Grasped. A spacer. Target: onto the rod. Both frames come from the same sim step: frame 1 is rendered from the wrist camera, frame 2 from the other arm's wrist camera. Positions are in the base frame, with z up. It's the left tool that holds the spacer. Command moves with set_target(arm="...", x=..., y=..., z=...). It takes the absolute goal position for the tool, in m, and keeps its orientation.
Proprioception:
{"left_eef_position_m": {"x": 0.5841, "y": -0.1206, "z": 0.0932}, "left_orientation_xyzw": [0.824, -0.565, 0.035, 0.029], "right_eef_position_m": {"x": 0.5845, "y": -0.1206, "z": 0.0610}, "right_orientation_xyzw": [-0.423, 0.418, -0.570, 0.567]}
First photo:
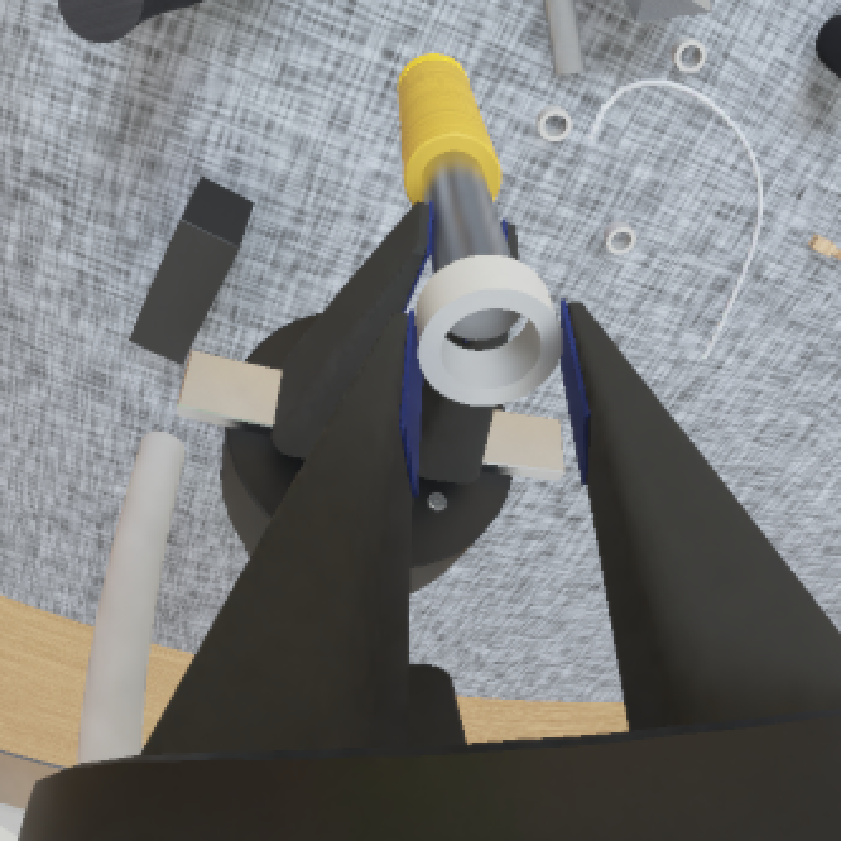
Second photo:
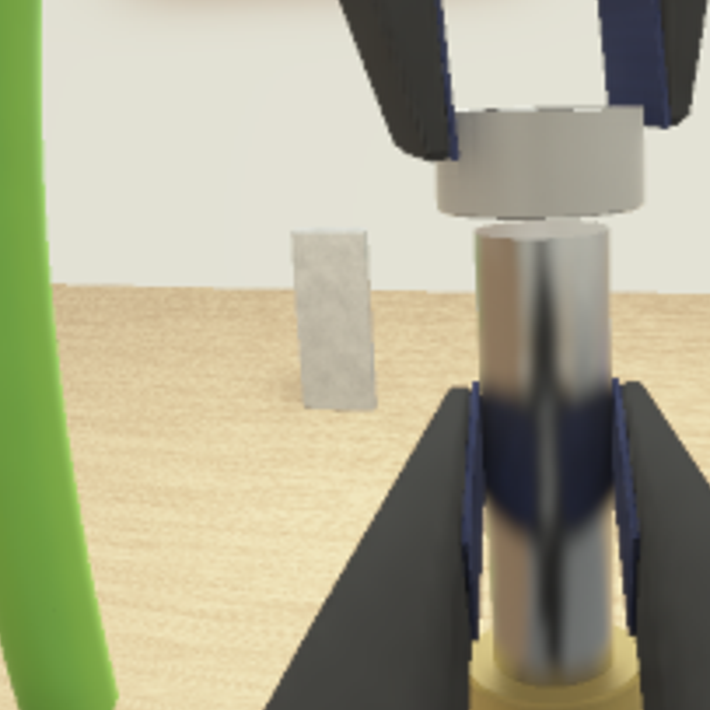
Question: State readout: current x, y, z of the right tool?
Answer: {"x": 0.5845, "y": -0.1206, "z": 0.0610}
